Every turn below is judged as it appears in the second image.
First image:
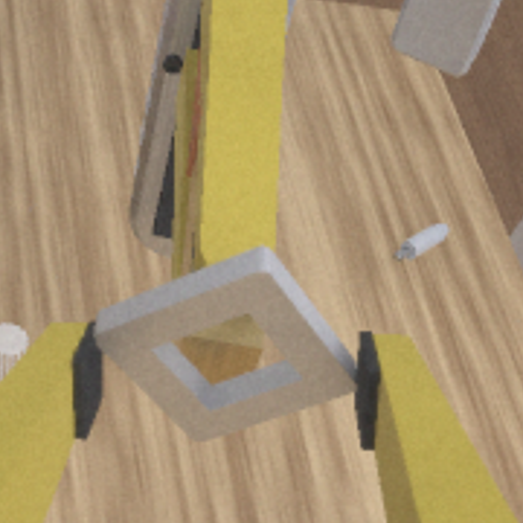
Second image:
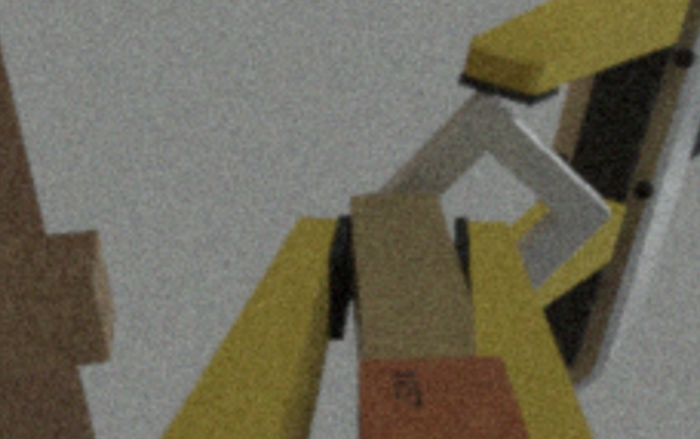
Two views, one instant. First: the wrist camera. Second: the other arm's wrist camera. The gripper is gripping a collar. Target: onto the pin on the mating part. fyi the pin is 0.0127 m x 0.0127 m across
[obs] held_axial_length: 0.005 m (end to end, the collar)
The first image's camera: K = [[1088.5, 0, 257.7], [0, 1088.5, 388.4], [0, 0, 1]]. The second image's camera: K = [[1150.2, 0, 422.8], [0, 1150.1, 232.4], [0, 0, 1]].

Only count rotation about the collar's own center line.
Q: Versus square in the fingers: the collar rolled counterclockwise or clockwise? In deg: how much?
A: Clockwise, 31.0 degrees
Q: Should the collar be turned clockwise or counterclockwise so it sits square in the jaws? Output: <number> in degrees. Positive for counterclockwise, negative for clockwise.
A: 31.0
